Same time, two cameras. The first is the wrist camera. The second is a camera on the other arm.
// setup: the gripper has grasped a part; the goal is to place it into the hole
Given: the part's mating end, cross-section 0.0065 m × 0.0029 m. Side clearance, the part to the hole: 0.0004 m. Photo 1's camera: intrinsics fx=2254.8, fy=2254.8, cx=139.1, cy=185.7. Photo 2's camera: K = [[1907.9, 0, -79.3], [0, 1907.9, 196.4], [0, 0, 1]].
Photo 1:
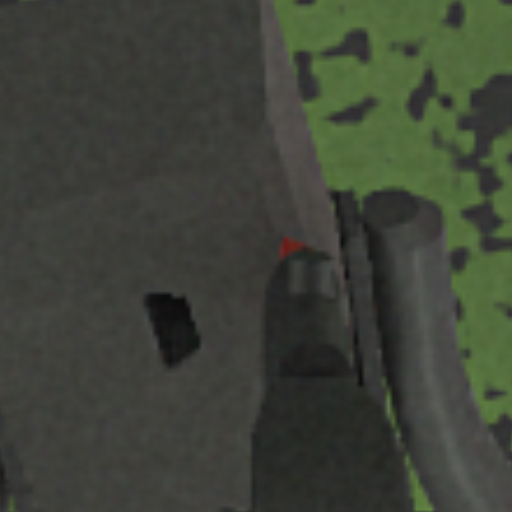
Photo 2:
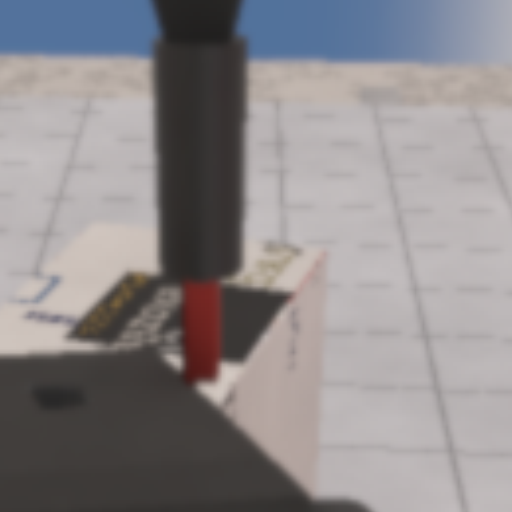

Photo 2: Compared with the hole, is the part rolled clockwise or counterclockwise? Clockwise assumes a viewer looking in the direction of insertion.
Clockwise
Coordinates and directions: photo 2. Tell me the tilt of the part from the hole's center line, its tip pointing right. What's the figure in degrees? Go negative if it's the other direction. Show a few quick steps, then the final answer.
Tip at (202, 376)
20 mm back along its center line: (200, 119)
If it were straight, that would be at (200, 119)
The difference has a component of 0.0 px left
At about 13.32 px/mm, that's 0.0 / 13.32 = 0.0 mm
Its rear end leans asin(0.0 / 20) = 0° that way
Answer: 0
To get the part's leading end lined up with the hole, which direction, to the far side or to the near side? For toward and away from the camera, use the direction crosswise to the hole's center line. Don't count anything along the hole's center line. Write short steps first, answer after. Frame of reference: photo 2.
Photo 2: tip at (202, 376), hole at (60, 395)
Photo 1: tip at (298, 269), hole at (173, 328)
Let g be the gap along the axis, d the offset away from photo 2's camera, and s the offset to the right in photo 2
s ≈ 10.8 mm
In photo 2 it looks 1.3 mm out along the axis: 0.97 g + 0.25 d - 0.01 s = 1.3
In photo 1 it looks -5.2 mm out along the axis: 0.45 g - 0.89 d - 0.07 s = -5.2
Solving: g = 0.1 mm, d = 5.1 mm
Answer: Near side
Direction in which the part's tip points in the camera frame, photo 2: [0.03, 0.99, 0.15]
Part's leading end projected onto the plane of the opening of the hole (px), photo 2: (202, 378)
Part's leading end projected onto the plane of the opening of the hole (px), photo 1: (298, 268)
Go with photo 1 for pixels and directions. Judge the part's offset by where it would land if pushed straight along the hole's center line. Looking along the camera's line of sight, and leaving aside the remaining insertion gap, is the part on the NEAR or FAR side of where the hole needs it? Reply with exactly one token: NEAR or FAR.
NEAR
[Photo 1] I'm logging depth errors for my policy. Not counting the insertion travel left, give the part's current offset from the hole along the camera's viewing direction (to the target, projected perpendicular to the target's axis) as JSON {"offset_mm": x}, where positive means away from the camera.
{"offset_mm": -5.2}
